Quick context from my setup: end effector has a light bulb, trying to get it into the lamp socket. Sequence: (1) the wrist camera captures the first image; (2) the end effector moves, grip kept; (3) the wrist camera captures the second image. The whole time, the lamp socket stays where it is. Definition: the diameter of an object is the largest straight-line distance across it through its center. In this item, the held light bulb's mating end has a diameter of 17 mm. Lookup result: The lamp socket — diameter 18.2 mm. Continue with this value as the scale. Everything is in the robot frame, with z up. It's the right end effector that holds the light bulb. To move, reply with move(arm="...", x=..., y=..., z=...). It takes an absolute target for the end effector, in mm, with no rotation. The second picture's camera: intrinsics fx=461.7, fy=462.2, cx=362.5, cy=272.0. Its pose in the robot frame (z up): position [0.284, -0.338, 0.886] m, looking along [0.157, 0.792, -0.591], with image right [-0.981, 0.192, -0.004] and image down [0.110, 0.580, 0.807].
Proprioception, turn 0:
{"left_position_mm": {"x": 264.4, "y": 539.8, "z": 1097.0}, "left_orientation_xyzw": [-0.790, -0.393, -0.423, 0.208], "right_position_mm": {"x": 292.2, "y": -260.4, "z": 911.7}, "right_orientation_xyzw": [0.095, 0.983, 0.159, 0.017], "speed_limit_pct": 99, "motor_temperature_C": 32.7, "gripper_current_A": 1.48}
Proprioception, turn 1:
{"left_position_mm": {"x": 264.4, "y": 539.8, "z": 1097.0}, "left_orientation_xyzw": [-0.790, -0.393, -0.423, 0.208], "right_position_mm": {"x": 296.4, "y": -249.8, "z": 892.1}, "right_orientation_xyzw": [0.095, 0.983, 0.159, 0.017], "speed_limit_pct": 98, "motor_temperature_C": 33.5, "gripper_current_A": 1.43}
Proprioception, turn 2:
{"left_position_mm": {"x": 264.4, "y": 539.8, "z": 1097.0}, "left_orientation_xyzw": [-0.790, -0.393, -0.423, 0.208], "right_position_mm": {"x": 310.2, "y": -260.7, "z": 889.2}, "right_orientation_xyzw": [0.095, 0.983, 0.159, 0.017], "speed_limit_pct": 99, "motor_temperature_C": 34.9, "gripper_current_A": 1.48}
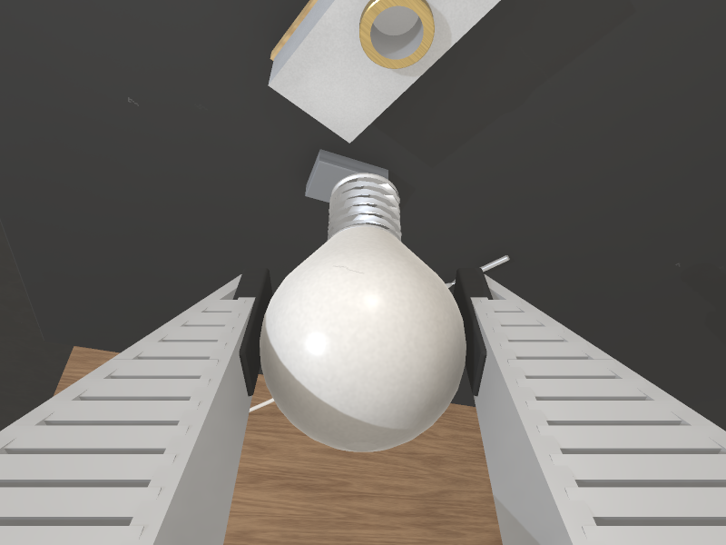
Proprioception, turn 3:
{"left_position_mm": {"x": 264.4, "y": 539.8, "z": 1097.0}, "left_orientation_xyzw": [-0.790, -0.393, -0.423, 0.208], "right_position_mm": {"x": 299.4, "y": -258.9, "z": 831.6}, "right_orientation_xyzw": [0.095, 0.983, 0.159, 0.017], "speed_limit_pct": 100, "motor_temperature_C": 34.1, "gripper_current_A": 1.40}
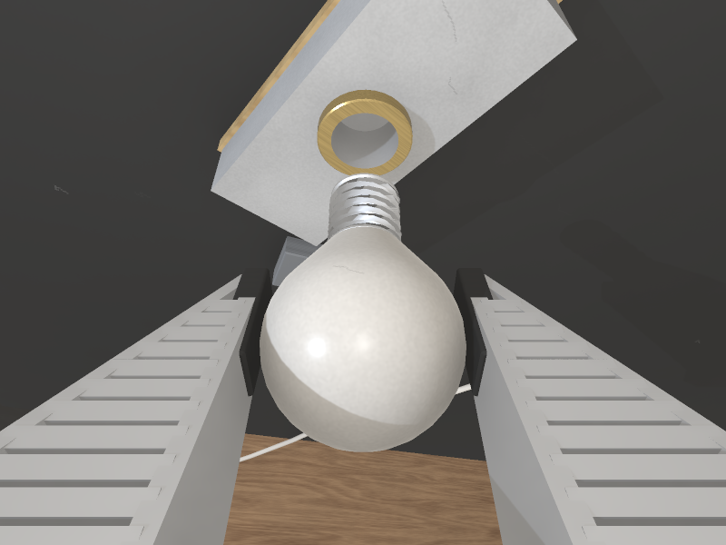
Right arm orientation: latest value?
[0.095, 0.983, 0.159, 0.017]

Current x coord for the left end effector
264.4 mm

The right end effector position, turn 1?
{"x": 296.4, "y": -249.8, "z": 892.1}

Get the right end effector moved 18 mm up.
move(arm="right", x=299.4, y=-258.9, z=849.6)
